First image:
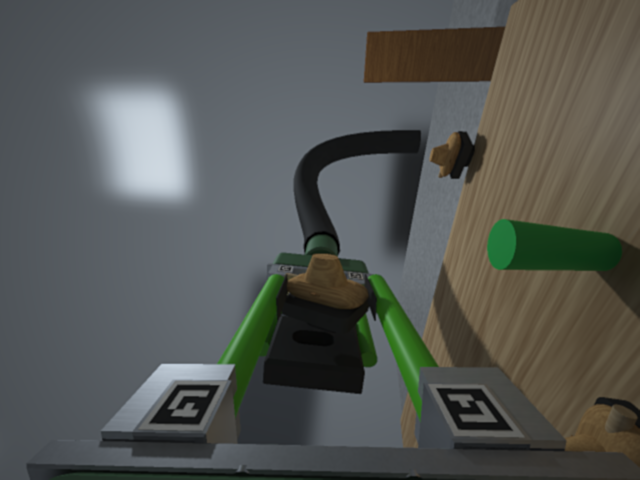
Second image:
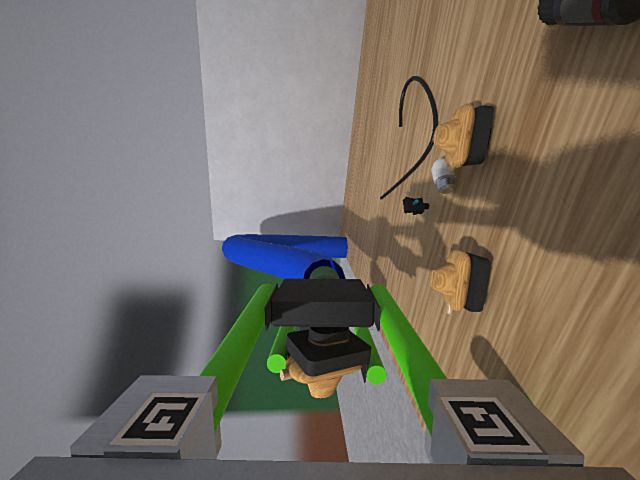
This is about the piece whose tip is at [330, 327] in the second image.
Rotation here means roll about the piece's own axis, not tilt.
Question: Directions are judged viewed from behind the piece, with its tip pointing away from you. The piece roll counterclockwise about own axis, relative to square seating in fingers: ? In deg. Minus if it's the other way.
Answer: -30

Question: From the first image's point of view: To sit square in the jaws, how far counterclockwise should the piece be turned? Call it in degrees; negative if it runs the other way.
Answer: 30
